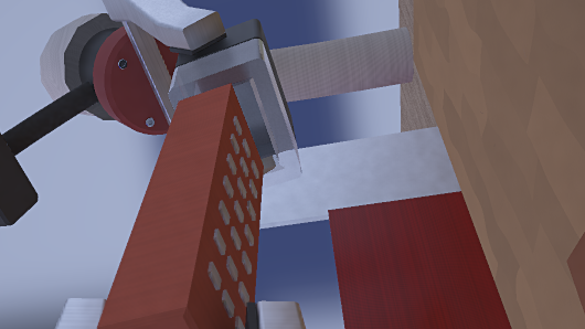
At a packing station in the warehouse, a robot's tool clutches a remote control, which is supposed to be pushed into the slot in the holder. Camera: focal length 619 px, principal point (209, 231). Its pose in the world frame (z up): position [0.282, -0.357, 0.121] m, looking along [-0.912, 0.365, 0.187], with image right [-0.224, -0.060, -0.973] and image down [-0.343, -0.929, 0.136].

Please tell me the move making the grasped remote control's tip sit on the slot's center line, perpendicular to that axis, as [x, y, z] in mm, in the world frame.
[-8.7, -6.1, -2.9]
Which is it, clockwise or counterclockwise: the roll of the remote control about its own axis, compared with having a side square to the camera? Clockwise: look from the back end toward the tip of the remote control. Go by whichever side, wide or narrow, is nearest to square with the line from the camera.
Counterclockwise
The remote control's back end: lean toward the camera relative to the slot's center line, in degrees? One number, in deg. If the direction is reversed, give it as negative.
-2
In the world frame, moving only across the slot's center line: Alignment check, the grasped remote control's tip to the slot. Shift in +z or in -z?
-z
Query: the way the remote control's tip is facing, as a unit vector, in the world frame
[-0.57, 0.82, -0.03]
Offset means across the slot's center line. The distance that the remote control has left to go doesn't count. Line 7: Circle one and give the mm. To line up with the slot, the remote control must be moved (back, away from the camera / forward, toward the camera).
Back, away from the camera, 9.8 mm
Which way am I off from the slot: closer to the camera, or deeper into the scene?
Closer to the camera.
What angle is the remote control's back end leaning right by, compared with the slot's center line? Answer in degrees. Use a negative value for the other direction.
-4
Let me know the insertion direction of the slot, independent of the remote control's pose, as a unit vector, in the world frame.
[-0.58, 0.81, 0.05]
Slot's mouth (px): (237, 135)
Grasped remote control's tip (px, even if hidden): (222, 132)
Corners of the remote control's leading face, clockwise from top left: (183, 101), (229, 85), (259, 162), (216, 175)
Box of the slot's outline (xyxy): [192, 82, 279, 182]
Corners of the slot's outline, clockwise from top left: (192, 102), (249, 82), (279, 166), (225, 182)
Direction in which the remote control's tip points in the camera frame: [0.10, -0.57, 0.81]
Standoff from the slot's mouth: 19.9 mm
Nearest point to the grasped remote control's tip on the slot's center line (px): (237, 159)
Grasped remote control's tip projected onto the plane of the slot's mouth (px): (223, 110)
